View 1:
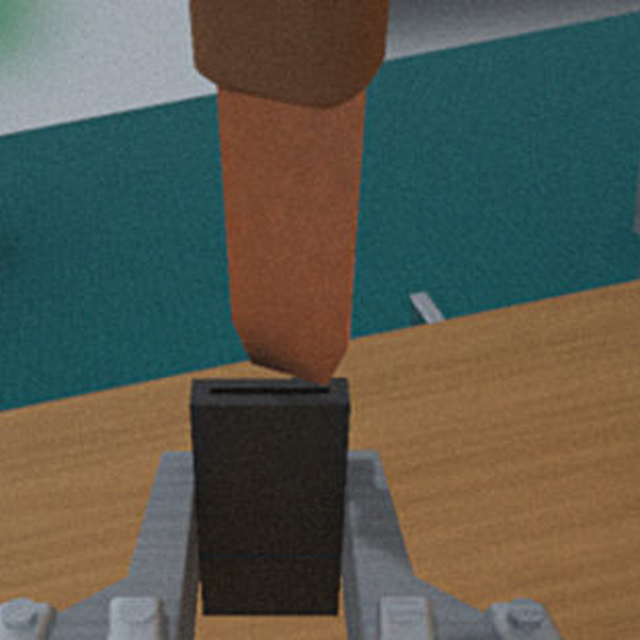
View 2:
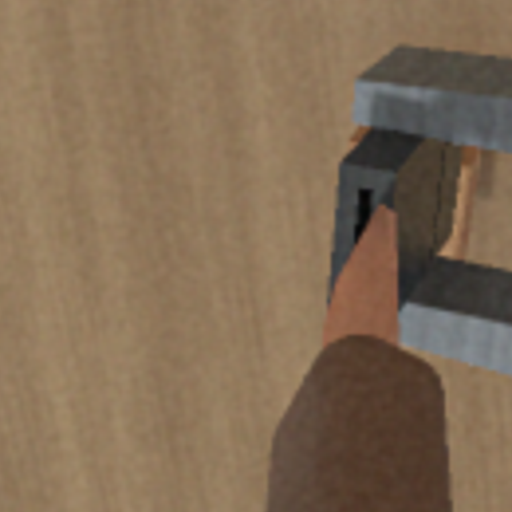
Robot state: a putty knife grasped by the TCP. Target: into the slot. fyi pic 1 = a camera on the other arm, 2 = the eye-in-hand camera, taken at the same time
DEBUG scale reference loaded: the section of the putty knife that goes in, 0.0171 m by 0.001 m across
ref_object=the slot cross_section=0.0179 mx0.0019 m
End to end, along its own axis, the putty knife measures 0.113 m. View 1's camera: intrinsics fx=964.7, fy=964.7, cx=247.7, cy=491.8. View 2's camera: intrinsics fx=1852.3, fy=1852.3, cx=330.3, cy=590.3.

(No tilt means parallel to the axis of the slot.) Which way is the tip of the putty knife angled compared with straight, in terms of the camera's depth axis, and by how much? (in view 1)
Away from the camera, 15°

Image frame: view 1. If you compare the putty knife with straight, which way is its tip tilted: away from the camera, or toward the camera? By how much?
Away from the camera, 15 degrees

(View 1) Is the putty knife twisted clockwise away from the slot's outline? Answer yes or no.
Yes

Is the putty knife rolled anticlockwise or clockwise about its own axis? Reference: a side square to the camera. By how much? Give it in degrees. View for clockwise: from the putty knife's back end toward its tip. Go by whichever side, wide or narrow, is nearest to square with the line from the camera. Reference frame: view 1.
clockwise, 22°
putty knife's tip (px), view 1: x=289, y=373
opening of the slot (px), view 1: x=269, y=391
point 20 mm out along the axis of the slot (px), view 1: x=269, y=265
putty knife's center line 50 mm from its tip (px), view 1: x=288, y=40
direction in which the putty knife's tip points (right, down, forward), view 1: [0.04, 0.60, 0.80]
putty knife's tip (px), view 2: x=359, y=243
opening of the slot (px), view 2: x=359, y=255
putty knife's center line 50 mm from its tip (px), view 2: x=356, y=429
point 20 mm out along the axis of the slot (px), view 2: x=315, y=312
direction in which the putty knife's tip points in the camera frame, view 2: [0.02, -0.55, 0.84]
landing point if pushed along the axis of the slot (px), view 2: x=366, y=234
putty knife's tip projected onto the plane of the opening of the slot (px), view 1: x=289, y=393
